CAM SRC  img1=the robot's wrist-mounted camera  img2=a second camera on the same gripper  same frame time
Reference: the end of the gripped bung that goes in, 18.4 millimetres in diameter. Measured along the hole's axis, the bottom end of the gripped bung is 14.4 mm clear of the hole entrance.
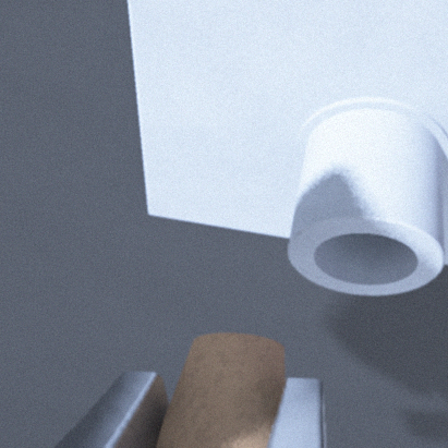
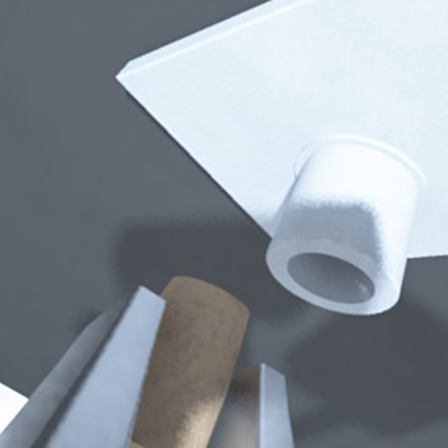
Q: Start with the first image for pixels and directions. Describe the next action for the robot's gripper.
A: Swing the gripped bung's tail end 2 degrees left and 6 degrees to the near side, pivoting on its leading end. Shift the gripped bung 19.3 mm right and 7.4 mm to the near side. Then slide it straight in.
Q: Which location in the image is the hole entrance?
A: [365, 260]
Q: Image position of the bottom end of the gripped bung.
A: [239, 346]
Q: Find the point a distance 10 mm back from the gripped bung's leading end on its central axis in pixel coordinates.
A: [227, 412]
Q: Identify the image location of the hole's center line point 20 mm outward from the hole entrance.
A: [356, 378]
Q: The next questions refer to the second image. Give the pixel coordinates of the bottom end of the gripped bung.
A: [210, 297]
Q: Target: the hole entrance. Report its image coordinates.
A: [330, 279]
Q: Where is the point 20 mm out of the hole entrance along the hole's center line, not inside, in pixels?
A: [297, 382]
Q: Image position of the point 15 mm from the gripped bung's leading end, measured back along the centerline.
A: [165, 388]
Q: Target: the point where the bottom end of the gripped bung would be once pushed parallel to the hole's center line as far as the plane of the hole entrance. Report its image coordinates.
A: [243, 228]
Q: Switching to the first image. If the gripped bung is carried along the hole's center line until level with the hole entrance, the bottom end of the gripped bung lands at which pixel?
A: [256, 267]
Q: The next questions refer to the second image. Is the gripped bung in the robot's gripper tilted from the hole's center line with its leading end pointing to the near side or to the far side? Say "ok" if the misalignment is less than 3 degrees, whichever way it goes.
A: Near side
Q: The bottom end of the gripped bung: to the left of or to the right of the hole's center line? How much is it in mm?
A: Left, 19.7 mm
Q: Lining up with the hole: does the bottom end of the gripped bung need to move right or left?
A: Right
